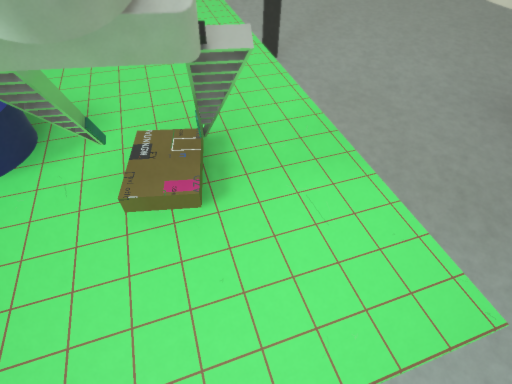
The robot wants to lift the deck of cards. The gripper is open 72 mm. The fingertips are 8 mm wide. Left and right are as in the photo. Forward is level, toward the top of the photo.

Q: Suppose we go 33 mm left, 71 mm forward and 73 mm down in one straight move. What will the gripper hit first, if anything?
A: The deck of cards
